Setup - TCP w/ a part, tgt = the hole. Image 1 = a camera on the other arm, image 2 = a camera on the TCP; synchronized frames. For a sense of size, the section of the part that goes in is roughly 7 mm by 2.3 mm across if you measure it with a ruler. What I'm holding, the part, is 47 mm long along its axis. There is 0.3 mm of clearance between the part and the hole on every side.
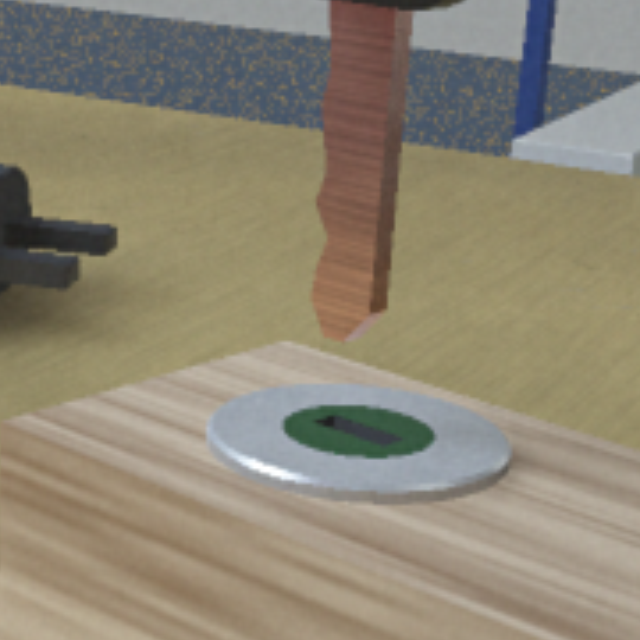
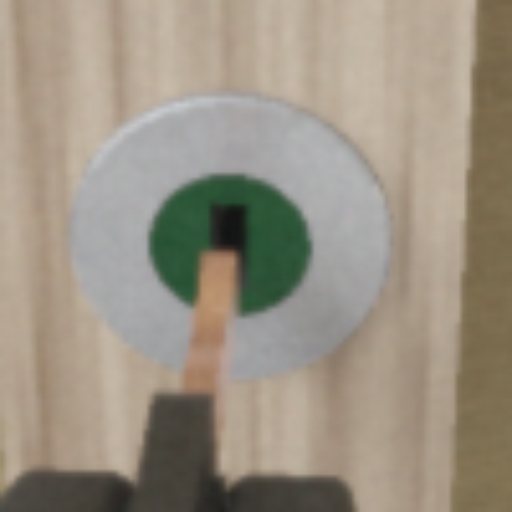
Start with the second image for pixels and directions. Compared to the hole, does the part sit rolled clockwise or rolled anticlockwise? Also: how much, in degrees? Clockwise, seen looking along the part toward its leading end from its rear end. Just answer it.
0°

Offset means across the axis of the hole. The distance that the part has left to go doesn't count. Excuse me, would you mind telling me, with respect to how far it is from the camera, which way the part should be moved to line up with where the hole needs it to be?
Farther from the camera
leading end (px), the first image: [342, 337]
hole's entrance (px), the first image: [358, 430]
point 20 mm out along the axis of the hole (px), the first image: [378, 200]
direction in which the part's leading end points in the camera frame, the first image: [-0.04, 0.94, 0.34]
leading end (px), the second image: [223, 266]
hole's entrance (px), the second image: [230, 246]
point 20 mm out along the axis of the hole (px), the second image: [210, 387]
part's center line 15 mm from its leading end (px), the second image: [207, 377]
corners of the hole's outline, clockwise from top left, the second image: [210, 203], [248, 203], [249, 289], [211, 288]
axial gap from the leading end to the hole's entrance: 8 mm
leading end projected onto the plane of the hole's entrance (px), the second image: [229, 217]
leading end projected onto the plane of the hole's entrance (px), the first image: [334, 422]

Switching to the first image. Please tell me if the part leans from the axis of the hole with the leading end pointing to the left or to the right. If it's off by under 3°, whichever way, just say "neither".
neither

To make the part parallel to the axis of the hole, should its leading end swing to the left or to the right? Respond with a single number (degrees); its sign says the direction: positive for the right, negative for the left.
0
